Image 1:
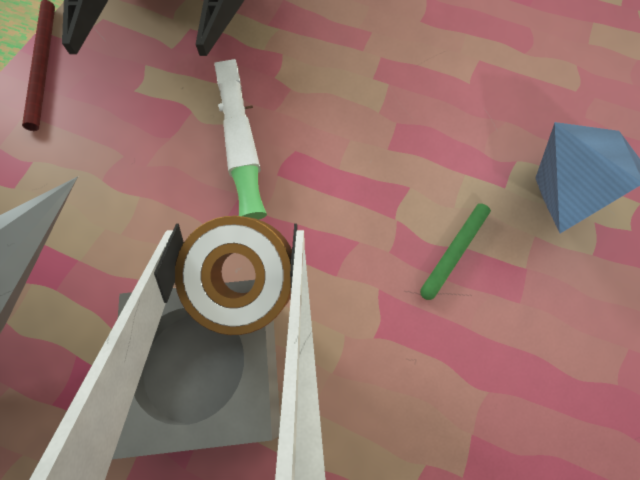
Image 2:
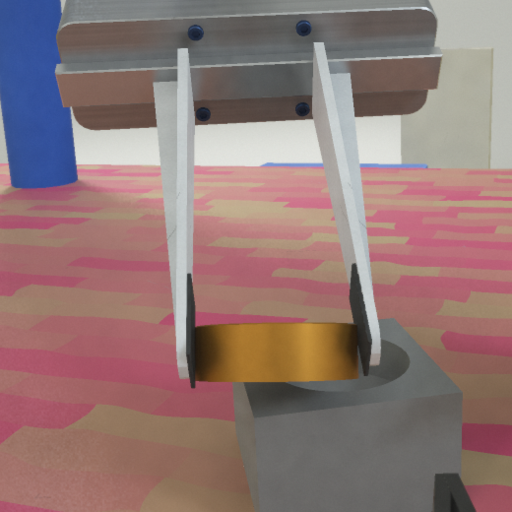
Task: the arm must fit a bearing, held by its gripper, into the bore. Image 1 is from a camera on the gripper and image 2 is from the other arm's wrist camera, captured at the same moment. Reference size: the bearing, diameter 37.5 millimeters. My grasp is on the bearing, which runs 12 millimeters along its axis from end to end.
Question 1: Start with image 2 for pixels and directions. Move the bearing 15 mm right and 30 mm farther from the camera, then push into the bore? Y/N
No. Swing the bearing's rear end 23° closer to the camera, pivoting on its leading end. Then make that move, and guide it straight in.
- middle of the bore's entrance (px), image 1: [187, 363]
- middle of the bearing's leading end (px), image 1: [242, 272]
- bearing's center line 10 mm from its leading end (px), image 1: [234, 275]
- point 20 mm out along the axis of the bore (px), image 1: [166, 355]
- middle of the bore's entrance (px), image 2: [338, 360]
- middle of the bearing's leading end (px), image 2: [276, 379]
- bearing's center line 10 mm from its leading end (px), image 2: [276, 335]
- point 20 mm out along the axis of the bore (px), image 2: [336, 289]
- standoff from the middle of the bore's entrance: 9 mm
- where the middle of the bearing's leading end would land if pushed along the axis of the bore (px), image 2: [278, 415]
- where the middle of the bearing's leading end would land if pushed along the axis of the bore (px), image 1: [246, 279]
